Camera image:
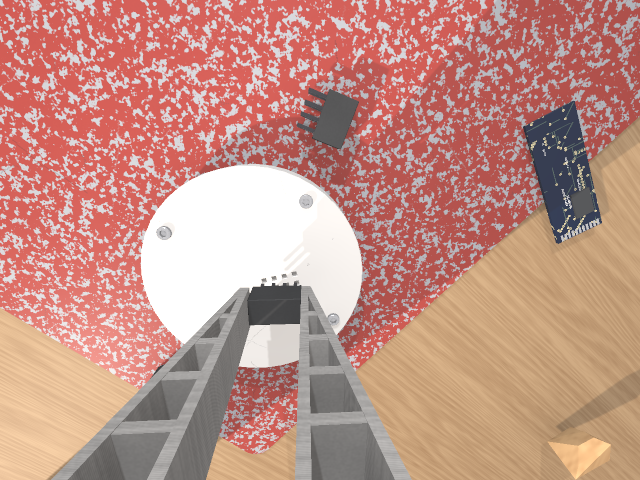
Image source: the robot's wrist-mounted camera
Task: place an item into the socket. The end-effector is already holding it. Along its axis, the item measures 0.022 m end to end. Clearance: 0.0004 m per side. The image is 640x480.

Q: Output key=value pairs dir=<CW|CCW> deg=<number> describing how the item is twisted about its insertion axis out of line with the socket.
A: dir=CW deg=12
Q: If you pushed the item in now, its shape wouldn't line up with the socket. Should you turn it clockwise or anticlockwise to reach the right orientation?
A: Turn it anticlockwise.
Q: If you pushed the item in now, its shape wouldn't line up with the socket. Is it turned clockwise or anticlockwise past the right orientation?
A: It's turned clockwise past it.
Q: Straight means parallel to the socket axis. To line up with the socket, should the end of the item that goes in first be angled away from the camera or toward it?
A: toward
